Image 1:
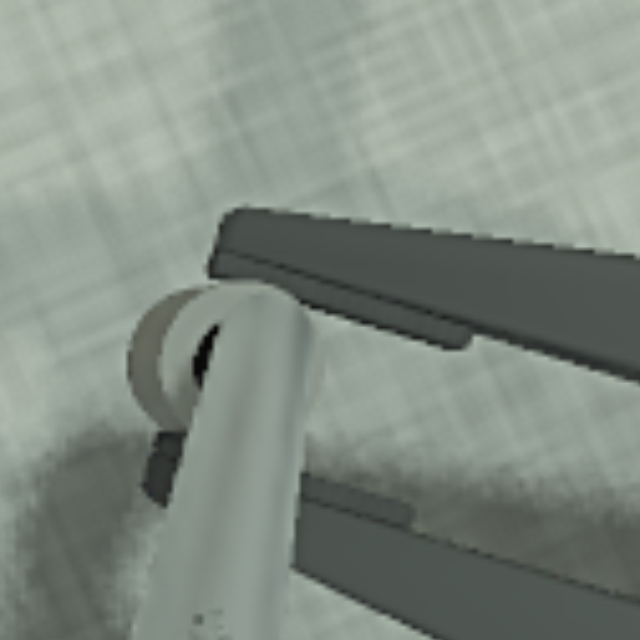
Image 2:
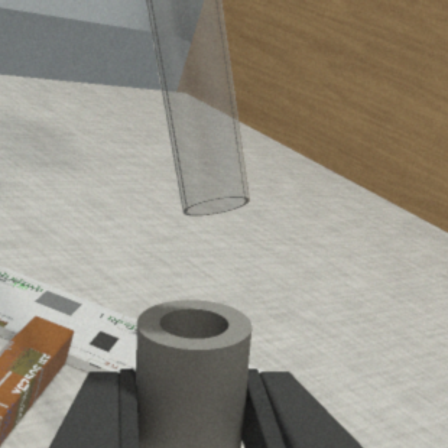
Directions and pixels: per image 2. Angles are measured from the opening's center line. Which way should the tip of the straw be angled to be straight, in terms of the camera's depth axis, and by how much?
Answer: Away from the camera, 5°
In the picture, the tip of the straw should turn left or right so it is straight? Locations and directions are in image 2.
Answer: left
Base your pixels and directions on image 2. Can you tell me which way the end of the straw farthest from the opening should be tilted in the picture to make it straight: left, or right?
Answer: Right
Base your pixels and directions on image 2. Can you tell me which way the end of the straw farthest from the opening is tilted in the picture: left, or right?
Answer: Left
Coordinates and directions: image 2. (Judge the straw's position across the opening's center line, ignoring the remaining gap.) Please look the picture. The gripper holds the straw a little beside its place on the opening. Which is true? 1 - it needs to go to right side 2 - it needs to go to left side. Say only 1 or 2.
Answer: 2
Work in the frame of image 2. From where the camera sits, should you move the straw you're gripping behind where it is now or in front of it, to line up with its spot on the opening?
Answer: In front
